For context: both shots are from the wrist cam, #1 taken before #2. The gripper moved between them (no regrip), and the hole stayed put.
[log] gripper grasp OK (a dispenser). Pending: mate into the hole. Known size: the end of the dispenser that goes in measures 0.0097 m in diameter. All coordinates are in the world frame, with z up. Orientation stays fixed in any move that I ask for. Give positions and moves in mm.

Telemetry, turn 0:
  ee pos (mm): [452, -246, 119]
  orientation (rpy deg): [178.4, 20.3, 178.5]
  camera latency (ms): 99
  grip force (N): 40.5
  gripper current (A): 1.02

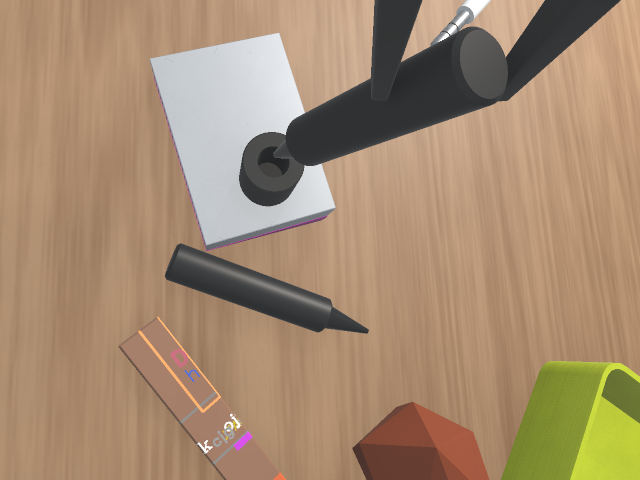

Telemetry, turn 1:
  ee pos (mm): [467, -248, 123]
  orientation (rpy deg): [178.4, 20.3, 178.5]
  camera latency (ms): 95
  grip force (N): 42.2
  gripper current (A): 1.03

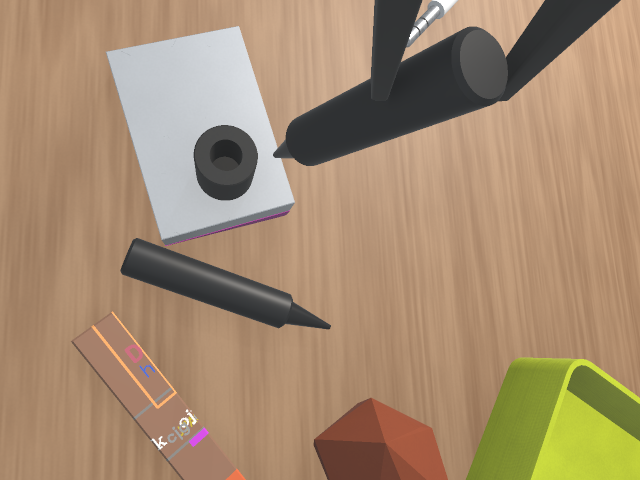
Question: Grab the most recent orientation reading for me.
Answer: [178.4, 20.3, 178.5]

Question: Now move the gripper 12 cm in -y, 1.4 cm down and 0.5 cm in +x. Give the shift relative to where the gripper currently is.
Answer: [5, -120, -14]
